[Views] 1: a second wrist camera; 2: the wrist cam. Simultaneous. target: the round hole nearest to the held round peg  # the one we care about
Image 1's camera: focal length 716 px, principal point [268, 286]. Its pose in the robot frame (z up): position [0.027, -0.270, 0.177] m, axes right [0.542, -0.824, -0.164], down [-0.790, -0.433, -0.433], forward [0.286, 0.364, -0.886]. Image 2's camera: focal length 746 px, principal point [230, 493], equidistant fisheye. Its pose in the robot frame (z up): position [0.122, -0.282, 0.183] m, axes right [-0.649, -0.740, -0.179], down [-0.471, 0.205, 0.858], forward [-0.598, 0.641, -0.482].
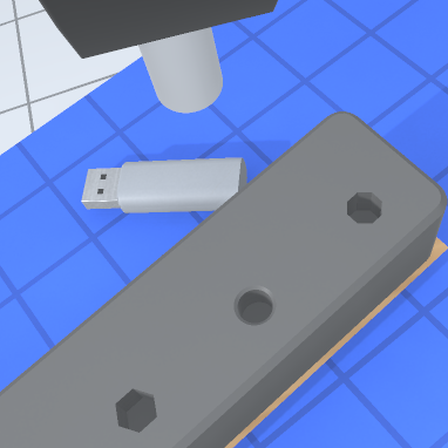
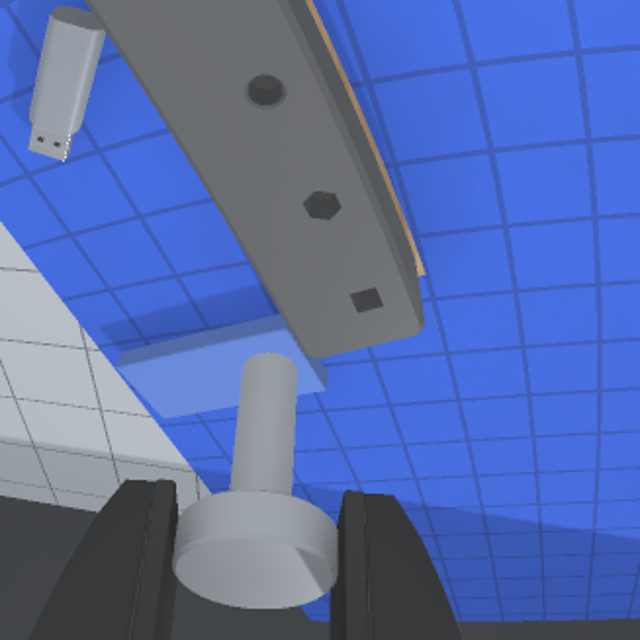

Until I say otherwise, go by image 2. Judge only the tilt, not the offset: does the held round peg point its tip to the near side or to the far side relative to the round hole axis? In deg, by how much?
0.0°

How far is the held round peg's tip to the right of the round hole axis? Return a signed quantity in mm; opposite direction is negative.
4

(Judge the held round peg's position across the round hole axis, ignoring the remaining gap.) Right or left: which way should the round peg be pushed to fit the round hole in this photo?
It should be pushed to the left.

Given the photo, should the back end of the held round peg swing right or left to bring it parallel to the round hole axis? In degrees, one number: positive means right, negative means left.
1.0
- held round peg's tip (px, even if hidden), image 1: [190, 90]
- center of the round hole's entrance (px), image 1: [254, 305]
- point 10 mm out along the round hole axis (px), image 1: [250, 289]
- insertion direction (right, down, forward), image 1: [0.08, 0.35, 0.93]
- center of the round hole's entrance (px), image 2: [265, 91]
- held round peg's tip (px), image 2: [270, 365]
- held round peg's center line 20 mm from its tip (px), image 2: [261, 482]
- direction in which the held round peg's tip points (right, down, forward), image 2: [0.09, -0.84, 0.53]
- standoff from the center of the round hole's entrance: 86 mm
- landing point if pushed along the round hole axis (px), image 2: [282, 92]
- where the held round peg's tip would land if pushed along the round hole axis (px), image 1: [259, 320]

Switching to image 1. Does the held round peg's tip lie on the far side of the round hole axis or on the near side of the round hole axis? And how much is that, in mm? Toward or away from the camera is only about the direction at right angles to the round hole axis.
4 mm to the near side

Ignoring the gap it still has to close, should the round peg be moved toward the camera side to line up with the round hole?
No
